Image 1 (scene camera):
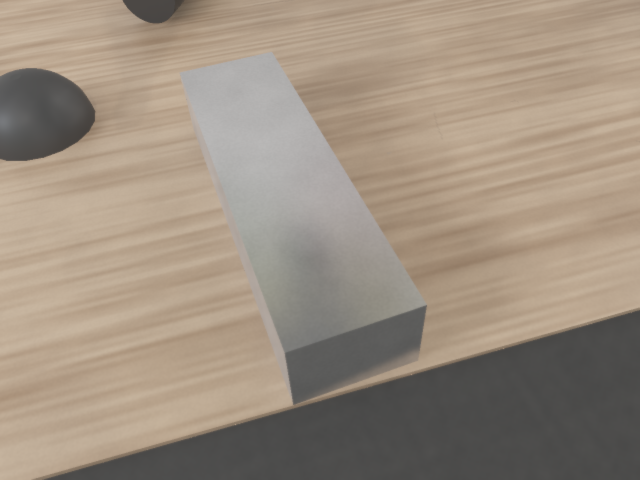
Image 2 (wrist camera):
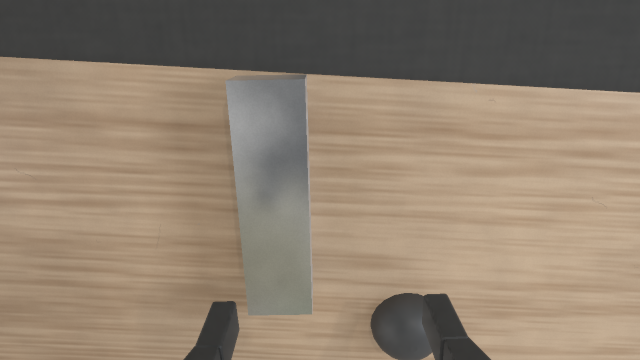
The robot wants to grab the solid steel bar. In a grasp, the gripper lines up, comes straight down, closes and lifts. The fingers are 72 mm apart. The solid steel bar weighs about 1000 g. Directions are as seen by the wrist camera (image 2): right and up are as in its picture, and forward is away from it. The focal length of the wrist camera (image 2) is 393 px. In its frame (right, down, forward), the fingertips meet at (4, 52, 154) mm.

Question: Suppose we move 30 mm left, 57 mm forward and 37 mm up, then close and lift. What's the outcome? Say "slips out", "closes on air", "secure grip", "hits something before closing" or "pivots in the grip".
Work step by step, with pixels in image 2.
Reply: Open fingertips: (204, 210) and (338, 204)
Their height above the table: 22 mm
Way in: clear.
The fingers overlap it by 5 mm from their tips.
Width at the pads: 36 mm
Once gripped, the pads press on it head-on.
Weight: about 1000 g
Center of mass: (276, 200), 1 mm horizontally from the middle of where it's gripped
The pads can hold that.
Answer: secure grip

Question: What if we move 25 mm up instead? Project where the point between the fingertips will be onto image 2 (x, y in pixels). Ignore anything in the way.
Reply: (329, 247)

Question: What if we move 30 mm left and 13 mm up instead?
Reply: (253, 280)

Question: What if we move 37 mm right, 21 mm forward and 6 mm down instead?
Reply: (411, 310)

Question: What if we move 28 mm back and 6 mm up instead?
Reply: (332, 324)
